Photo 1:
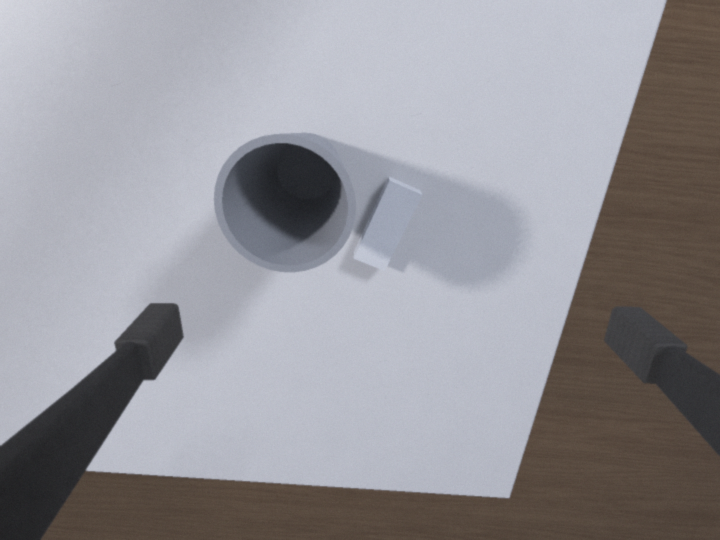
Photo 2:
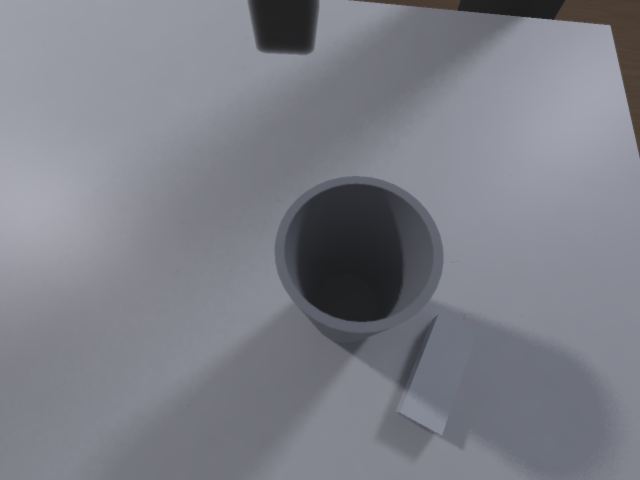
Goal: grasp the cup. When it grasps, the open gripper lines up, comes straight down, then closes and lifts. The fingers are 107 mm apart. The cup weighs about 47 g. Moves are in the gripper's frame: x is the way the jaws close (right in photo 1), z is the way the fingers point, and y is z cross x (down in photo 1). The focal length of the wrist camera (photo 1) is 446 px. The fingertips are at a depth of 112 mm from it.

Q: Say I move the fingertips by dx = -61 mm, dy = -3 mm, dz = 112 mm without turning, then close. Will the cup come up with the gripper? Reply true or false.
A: true

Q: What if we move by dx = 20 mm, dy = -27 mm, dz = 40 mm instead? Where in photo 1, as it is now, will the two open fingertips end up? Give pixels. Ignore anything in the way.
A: (280, 182) and (624, 185)
